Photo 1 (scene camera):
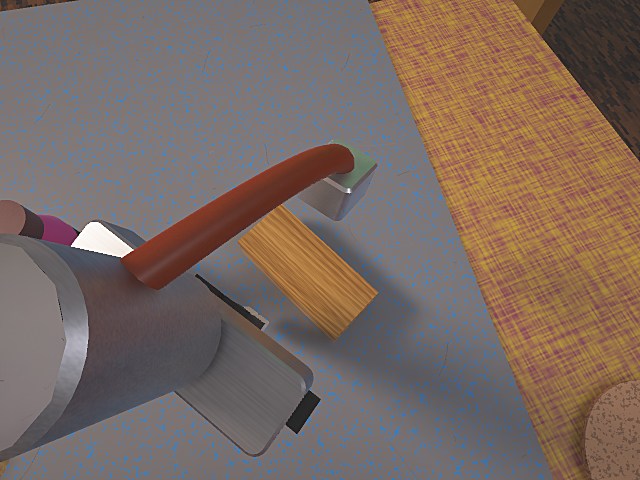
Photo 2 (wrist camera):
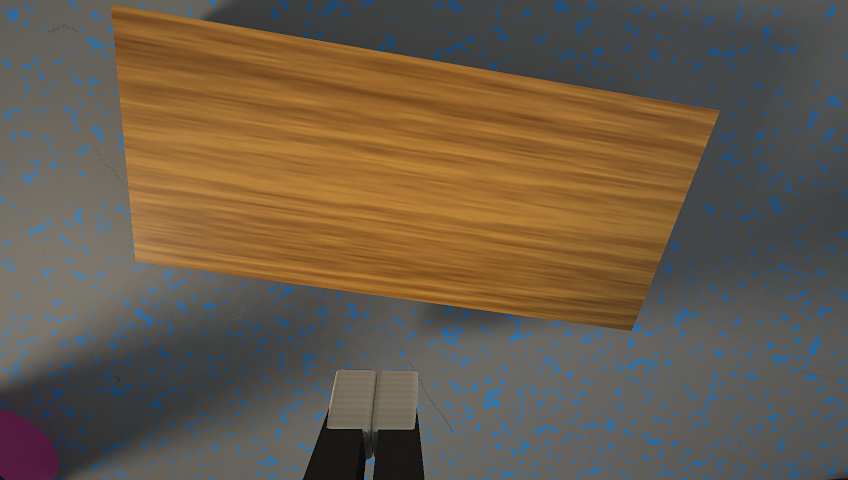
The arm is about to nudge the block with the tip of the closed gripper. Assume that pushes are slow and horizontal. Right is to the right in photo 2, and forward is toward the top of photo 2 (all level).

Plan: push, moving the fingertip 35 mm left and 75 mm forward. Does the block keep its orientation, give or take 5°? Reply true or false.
false
